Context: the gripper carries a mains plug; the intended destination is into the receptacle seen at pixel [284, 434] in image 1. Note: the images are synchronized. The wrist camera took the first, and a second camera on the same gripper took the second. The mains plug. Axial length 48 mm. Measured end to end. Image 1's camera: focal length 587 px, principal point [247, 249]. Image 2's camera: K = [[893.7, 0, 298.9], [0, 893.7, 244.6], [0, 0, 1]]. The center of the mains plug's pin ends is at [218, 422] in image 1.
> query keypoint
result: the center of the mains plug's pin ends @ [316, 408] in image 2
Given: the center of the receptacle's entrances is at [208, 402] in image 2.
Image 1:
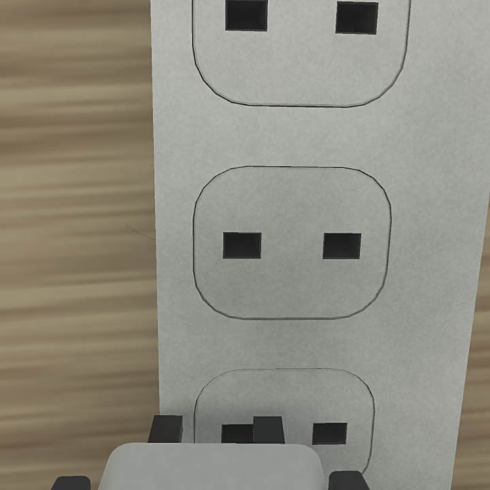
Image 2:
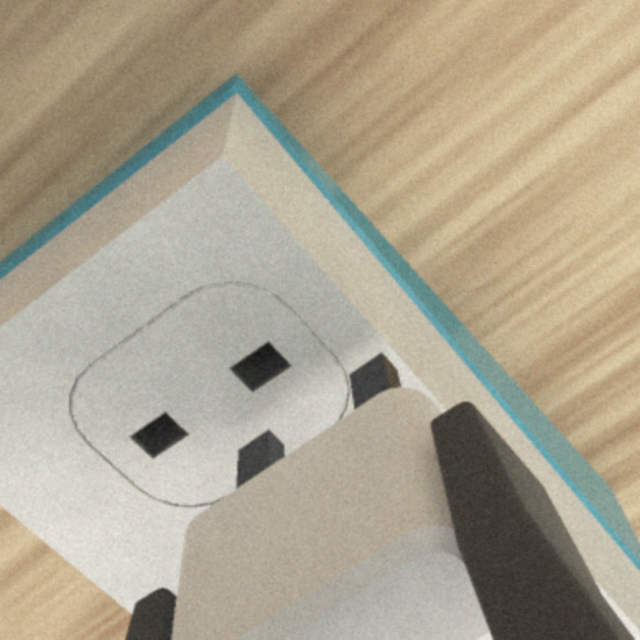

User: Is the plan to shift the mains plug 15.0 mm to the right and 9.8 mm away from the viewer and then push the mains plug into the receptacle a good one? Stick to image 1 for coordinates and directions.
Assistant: No. Tilt the mains plug's back end 2° to the right, pivoting on its leading end. Then make that move, and guide it straight in.

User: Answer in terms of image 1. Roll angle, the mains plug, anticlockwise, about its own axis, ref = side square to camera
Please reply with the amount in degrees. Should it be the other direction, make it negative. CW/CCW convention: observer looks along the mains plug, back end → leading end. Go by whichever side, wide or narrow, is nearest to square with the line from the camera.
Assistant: 2

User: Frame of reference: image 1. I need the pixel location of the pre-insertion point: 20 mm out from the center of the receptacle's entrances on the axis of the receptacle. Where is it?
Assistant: [295, 489]

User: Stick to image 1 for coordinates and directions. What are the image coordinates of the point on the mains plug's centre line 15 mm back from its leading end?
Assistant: [215, 463]

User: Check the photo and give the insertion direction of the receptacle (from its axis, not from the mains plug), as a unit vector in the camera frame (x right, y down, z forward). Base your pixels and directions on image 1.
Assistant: [-0.06, -0.27, 0.96]

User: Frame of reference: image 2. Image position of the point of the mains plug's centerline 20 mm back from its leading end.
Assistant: [323, 493]

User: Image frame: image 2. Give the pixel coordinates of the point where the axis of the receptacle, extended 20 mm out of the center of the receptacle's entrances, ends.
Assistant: [196, 484]

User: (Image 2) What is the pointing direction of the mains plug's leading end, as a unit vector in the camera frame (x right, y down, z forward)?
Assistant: [-0.03, -0.41, 0.91]

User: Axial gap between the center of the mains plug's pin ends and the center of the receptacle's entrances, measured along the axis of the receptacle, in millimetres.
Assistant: 7.0 mm

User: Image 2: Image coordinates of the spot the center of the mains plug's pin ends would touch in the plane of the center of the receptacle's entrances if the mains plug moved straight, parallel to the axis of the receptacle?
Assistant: [315, 382]

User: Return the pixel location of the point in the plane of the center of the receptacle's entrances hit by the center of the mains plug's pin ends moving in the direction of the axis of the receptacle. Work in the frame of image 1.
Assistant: [217, 406]
